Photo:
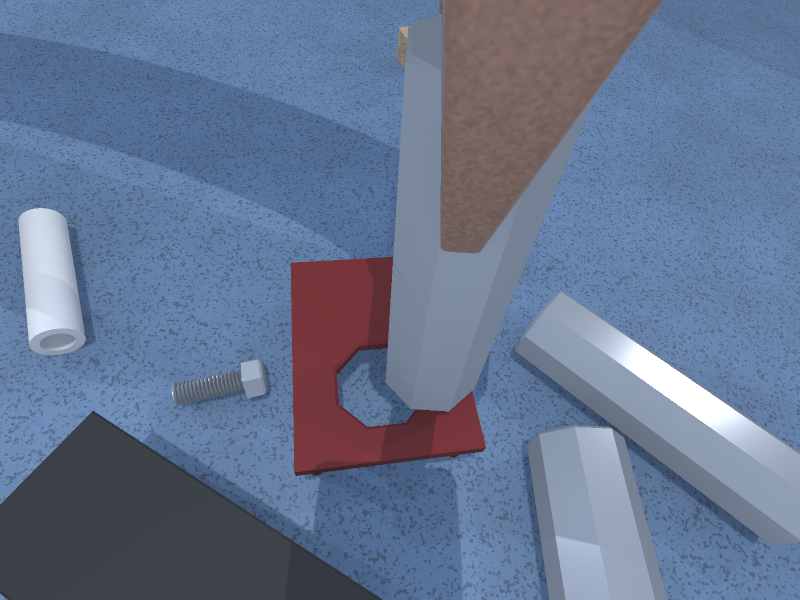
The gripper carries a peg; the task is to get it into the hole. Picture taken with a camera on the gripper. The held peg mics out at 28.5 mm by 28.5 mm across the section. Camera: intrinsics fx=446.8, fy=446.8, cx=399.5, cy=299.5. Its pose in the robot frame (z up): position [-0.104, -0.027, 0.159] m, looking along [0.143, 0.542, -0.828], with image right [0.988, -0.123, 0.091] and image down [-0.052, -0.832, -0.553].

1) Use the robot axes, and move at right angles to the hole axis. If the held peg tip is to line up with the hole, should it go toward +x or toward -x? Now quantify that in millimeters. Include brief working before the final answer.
Move to the right ≈ -14.7 mm, along [0.94, -0.35, 0.00]
Move away from the viewer ≈ -6.0 mm, along [0.35, 0.94, 0.00]
x: -14.7 × 0.94 + -6.0 × 0.35 = -15.9 mm
Final answer: -x, 15.9 mm
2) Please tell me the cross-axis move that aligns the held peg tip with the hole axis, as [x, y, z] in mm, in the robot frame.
[-15.8, -0.5, 0.0]
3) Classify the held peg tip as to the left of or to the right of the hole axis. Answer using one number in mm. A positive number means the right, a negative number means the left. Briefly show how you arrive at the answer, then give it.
Leading end at x=429, y=370, hole at x=381, y=381
Gap along the axis ≈ 4.4 mm
Pushed straight in, it lands at x=427, y=376
Its miss has a component of 44.0 px to the right
Scale that way ≈ 3.0 px/mm
Offset = 44.0 / 3.0 = 14.7 mm
Final answer: 14.7
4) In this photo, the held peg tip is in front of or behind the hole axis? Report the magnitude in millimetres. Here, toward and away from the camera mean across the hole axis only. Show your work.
Leading end at x=429, y=370, hole at x=381, y=381
Gap along the axis ≈ 4.4 mm
Pushed straight in, it lands at x=427, y=376
Its miss has a component of 16.5 px away from the viewer
Scale that way ≈ 2.76 px/mm
Offset = 16.5 / 2.76 = 6.0 mm
Final answer: behind, 6.0 mm
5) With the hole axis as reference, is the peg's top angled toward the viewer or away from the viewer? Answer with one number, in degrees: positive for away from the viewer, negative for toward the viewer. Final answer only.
3
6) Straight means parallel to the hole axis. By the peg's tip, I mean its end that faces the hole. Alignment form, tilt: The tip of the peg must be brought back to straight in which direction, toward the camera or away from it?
The tip must be brought back 3° away from the camera.
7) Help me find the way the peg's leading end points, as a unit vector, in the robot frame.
[0.03, -0.07, -1.00]
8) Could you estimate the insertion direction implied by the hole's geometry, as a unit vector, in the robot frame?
[0.00, 0.00, -1.00]
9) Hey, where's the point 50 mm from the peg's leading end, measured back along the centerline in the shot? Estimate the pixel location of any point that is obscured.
x=452, y=269
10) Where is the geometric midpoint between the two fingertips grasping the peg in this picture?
x=456, y=190
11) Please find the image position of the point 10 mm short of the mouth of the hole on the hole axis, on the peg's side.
x=383, y=368
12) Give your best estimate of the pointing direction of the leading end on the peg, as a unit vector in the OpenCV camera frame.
[-0.05, 0.61, 0.79]
